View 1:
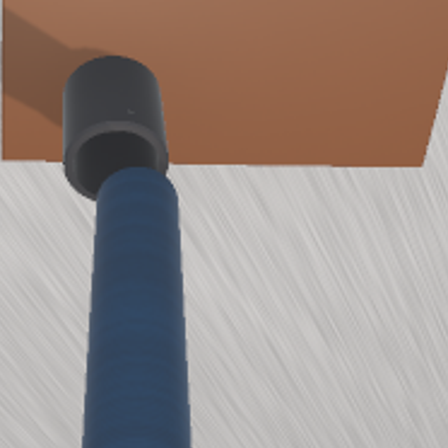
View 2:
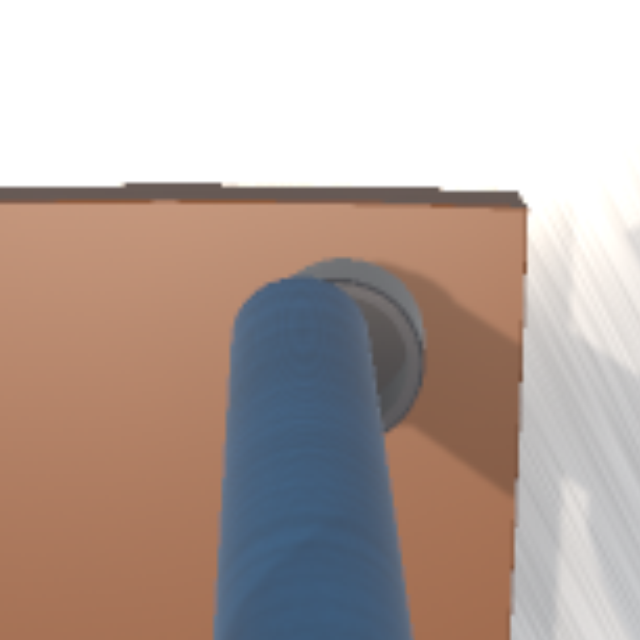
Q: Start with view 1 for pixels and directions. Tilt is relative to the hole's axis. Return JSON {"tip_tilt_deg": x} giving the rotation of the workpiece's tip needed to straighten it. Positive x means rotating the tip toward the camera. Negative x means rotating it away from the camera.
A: {"tip_tilt_deg": 9}
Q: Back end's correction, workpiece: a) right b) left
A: a
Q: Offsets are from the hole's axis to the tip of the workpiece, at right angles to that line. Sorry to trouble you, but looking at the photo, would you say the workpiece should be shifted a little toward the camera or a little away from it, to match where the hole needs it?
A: toward
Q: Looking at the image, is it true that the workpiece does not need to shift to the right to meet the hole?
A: Yes
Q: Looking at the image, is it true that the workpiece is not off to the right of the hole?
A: No
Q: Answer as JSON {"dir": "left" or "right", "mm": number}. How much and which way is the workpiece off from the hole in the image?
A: {"dir": "right", "mm": 2.5}
